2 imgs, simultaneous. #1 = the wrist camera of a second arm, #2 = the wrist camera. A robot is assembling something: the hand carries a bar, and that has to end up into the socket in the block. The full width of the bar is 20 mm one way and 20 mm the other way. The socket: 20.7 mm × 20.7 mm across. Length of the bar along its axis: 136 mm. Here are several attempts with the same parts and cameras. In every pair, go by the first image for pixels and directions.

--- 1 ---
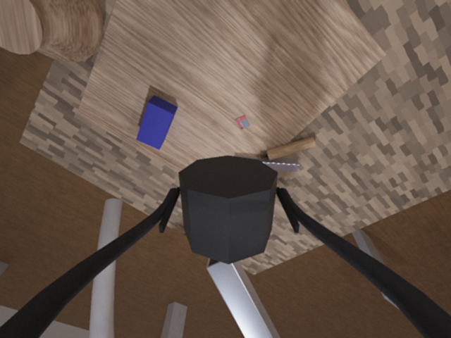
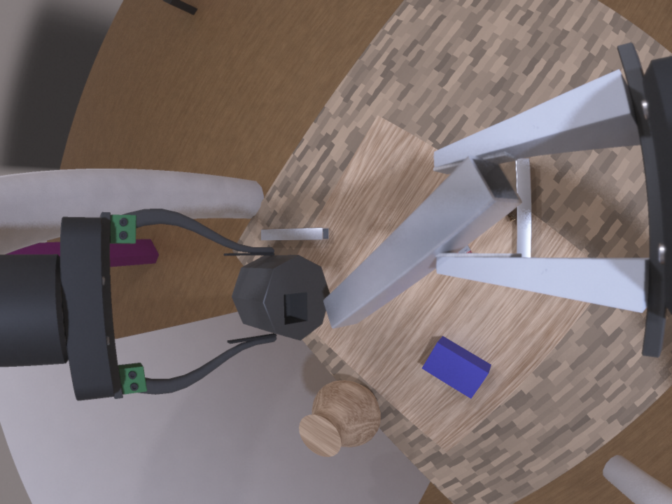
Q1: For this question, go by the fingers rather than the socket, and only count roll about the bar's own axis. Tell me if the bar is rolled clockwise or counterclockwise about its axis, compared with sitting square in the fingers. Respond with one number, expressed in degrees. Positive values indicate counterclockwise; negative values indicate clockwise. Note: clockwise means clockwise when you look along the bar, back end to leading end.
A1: 5
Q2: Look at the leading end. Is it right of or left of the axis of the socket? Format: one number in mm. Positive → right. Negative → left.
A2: 0
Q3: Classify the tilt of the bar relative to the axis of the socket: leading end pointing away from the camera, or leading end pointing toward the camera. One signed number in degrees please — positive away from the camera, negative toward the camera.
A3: 19
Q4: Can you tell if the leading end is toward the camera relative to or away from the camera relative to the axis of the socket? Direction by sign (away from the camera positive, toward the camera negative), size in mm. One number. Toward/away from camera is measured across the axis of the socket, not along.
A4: 11
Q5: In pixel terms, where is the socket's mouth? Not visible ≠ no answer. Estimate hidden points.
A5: [218, 232]
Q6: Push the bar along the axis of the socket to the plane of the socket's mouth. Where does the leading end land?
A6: [218, 222]
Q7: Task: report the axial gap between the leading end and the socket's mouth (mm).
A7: 32 mm

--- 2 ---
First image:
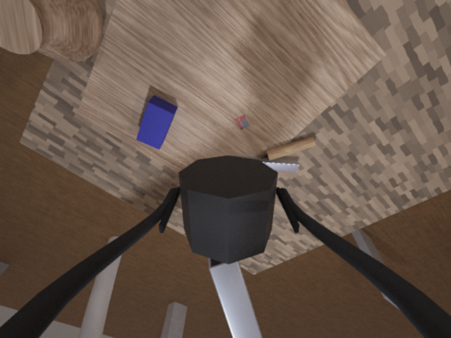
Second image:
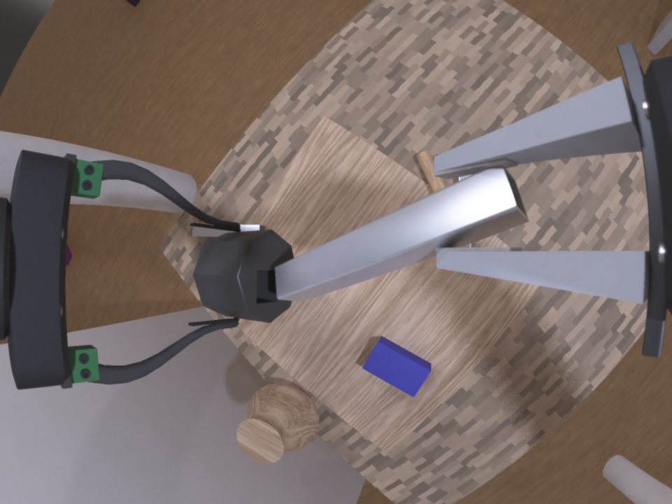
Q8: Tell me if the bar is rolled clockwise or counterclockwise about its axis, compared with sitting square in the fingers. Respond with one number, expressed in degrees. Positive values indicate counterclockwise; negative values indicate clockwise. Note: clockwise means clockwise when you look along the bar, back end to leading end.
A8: -10
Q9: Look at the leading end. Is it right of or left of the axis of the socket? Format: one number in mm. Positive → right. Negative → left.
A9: 2
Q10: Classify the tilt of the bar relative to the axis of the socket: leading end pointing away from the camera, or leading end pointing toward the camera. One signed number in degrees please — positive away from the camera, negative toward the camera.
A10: 14
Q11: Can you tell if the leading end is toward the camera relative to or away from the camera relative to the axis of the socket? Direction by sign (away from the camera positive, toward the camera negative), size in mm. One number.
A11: -2
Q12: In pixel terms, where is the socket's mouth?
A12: [218, 232]
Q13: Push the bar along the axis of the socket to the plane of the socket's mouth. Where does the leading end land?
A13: [221, 234]
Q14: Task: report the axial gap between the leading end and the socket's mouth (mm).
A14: 19 mm

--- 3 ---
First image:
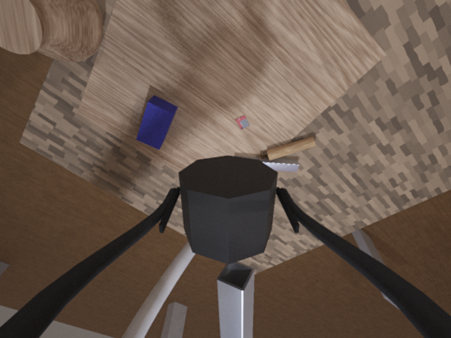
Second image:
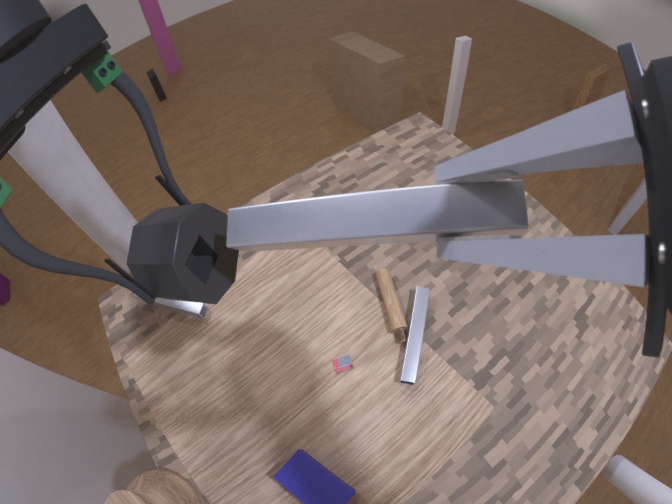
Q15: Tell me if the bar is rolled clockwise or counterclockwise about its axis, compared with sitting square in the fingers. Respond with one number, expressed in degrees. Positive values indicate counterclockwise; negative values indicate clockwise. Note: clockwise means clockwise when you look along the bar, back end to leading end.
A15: -7
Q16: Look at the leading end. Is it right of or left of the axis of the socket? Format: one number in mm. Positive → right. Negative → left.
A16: 12
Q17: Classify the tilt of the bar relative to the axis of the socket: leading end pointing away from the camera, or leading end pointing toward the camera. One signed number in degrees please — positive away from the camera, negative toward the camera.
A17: 1
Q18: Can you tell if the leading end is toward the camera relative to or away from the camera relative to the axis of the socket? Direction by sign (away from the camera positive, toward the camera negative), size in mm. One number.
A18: -9
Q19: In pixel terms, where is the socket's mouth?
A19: [218, 232]
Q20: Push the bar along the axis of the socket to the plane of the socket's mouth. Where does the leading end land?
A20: [236, 243]
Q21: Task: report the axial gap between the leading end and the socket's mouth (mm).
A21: 27 mm

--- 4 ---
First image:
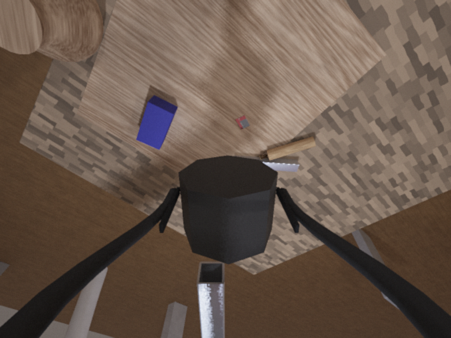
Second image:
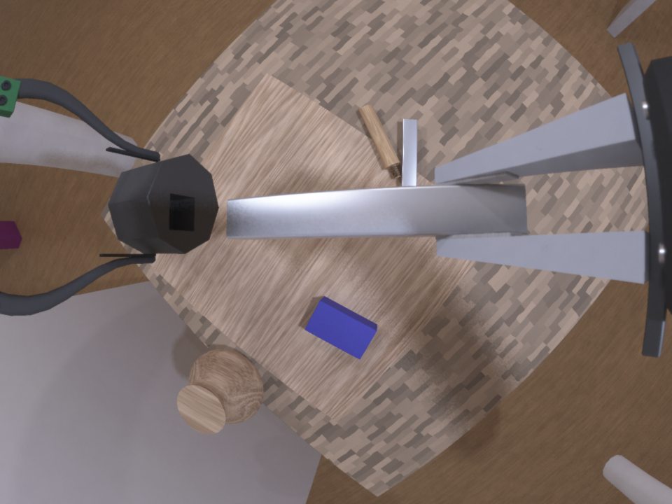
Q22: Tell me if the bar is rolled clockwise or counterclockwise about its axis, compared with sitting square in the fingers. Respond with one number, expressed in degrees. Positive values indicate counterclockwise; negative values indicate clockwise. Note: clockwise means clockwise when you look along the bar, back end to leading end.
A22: 0
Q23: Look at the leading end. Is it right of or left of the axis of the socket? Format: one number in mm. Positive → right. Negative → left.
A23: -6
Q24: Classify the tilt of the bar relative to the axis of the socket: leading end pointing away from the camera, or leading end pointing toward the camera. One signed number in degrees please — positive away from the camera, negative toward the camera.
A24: -1
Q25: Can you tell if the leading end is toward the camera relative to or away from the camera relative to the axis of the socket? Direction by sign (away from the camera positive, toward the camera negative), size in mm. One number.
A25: 3
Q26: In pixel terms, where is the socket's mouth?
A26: [218, 232]
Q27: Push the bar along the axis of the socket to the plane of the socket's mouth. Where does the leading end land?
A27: [209, 229]
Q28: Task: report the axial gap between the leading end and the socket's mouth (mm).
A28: 40 mm
